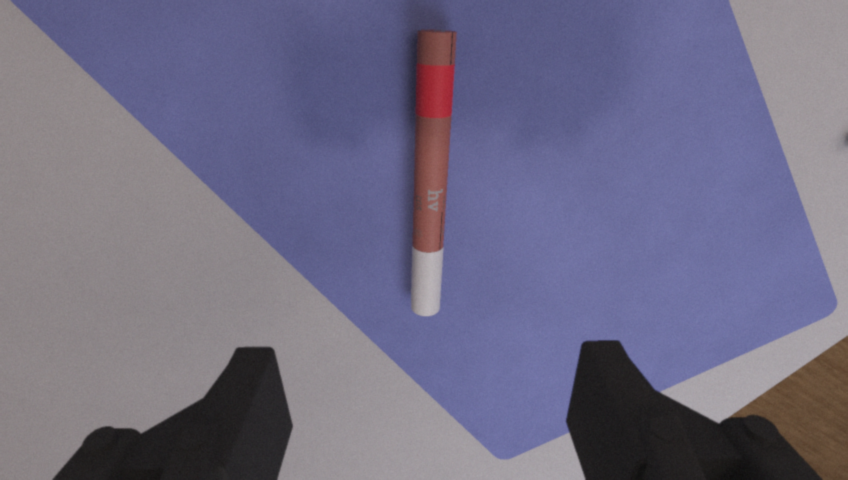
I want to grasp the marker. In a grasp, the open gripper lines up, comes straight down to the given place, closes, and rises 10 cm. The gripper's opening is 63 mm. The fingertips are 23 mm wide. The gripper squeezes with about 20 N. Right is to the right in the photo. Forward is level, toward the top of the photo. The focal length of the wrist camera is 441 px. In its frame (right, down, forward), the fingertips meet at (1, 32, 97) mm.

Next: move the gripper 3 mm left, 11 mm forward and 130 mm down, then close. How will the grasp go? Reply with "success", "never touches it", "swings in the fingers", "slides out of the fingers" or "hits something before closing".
success

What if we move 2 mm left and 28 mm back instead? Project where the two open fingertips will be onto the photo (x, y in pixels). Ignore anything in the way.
(294, 465) and (546, 461)

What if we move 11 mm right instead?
(332, 388) and (620, 383)

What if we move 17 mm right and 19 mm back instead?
(367, 444) and (629, 440)

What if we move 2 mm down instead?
(287, 381) and (569, 376)

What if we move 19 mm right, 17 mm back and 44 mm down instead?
(387, 319) and (581, 315)

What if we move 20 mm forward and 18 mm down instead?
(292, 267) and (563, 262)

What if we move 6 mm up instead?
(277, 410) and (580, 404)
